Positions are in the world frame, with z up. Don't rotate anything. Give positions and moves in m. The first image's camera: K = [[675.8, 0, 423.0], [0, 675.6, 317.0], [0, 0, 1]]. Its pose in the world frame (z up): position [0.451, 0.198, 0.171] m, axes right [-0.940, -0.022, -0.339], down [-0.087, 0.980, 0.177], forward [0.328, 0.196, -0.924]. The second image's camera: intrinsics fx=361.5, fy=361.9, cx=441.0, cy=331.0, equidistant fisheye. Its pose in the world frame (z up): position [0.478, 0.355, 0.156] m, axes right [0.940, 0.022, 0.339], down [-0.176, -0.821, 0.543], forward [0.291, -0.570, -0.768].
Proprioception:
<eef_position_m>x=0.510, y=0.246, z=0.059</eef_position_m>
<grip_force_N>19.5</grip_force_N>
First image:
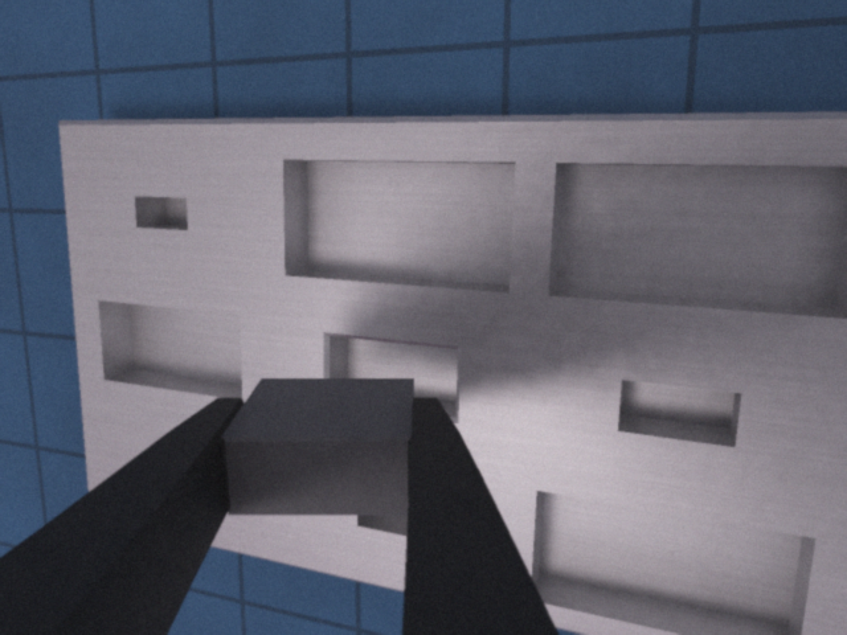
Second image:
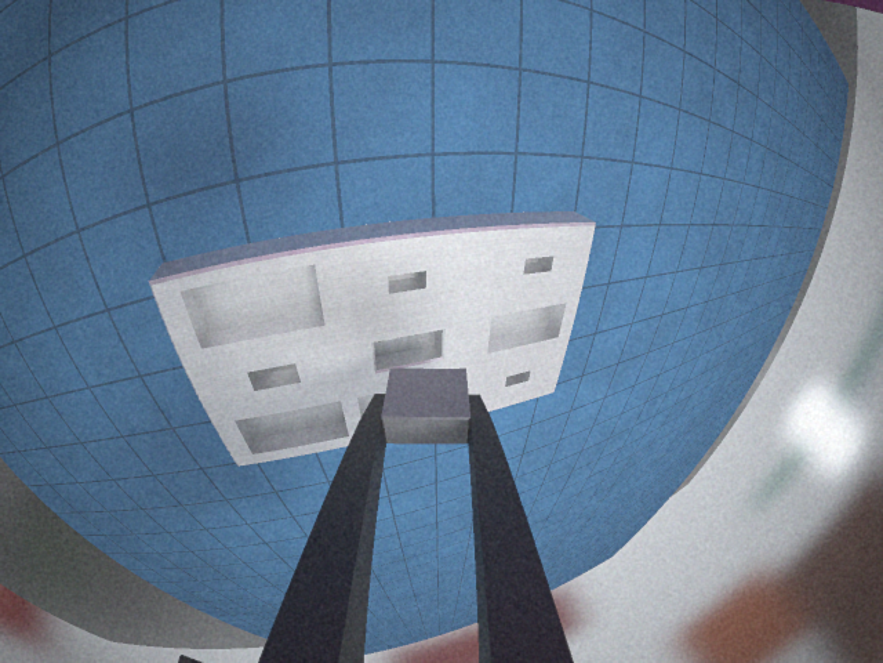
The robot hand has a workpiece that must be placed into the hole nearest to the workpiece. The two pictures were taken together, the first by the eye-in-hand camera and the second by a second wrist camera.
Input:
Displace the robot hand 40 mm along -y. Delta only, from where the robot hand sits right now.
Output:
x=0.000, y=-0.040, z=0.000
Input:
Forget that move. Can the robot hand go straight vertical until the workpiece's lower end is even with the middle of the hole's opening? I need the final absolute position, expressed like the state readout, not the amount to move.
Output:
x=0.510, y=0.246, z=0.035
